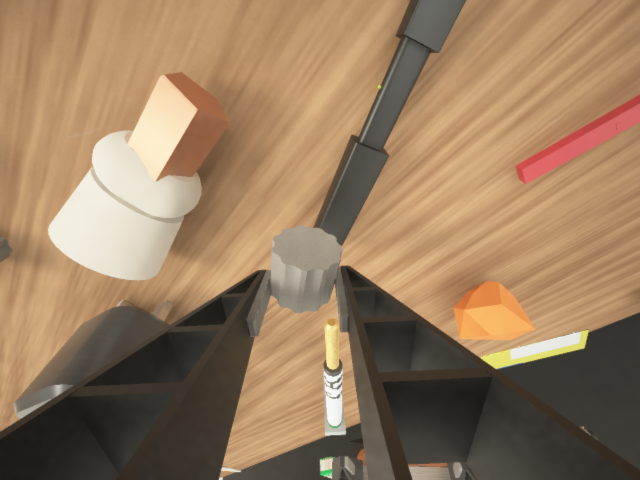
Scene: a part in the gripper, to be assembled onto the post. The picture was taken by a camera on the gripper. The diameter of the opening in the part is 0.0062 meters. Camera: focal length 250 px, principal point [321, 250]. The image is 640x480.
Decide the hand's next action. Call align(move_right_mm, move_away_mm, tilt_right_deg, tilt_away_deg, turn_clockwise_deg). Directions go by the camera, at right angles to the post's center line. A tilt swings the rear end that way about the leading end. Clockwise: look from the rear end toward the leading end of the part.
align(9.7, 4.0, -11, 2, 0)
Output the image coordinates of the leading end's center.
[301, 287]
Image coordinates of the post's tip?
[331, 322]
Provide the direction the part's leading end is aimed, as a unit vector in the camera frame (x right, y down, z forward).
[-0.15, 0.76, 0.63]
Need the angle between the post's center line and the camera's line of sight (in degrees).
36 degrees
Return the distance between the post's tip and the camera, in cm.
10.4 cm
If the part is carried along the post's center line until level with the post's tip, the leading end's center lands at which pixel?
[307, 333]
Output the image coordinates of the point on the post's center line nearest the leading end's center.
[330, 276]
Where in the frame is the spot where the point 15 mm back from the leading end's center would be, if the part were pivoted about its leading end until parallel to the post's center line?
[296, 251]
